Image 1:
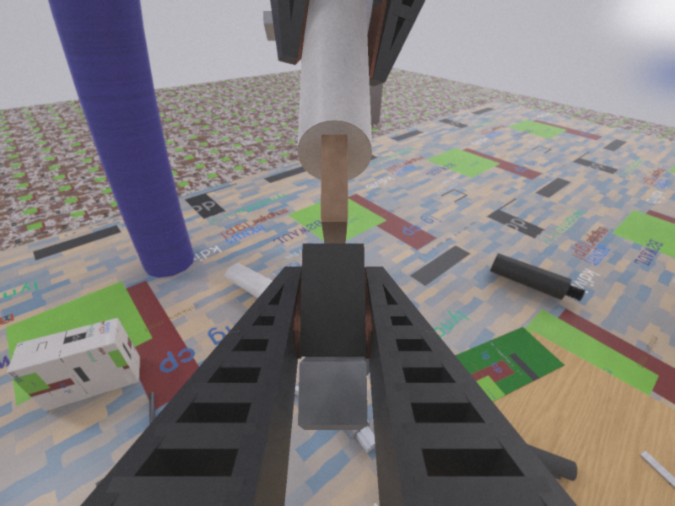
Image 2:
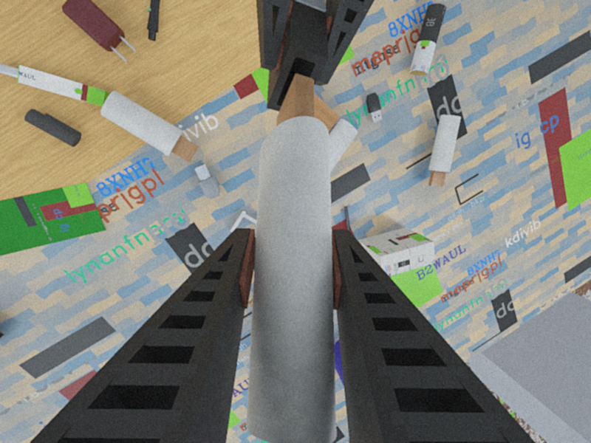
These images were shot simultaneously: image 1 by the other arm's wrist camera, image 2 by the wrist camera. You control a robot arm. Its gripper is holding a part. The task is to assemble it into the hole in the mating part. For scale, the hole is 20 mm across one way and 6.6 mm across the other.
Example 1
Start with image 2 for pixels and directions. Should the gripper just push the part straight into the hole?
Yes. It's lined up and straight, so push it straight in.
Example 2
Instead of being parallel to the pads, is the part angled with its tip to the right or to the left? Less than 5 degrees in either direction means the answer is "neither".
neither
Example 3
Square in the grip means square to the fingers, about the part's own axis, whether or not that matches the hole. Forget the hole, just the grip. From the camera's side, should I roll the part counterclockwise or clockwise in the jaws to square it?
counterclockwise
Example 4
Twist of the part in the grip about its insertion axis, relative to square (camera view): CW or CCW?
CW
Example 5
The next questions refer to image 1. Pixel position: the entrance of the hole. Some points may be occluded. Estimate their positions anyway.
(333, 257)
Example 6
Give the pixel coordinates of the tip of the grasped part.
(334, 234)
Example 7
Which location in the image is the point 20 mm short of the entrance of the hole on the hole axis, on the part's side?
(334, 178)
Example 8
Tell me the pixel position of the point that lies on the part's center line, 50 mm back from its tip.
(335, 57)
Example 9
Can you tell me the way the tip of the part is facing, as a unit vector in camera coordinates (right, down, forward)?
[0.00, 0.97, -0.24]
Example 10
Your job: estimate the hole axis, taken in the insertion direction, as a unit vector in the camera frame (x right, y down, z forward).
[0.00, 0.97, -0.24]
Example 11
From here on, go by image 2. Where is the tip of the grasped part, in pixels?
(293, 98)
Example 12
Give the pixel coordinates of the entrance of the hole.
(294, 85)
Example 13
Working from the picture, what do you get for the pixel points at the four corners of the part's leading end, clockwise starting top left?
(295, 73), (313, 78), (292, 119), (277, 115)
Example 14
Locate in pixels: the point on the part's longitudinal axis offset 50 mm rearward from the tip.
(291, 248)
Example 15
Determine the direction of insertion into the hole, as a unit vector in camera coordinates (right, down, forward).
[0.01, -0.92, 0.40]
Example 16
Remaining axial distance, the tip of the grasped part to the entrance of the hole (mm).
5.7 mm
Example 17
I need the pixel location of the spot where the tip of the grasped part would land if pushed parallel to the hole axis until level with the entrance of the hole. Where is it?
(294, 85)
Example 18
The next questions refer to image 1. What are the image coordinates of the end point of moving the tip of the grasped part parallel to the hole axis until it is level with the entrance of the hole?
(334, 257)
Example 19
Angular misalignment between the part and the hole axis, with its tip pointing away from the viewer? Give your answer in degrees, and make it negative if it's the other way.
0
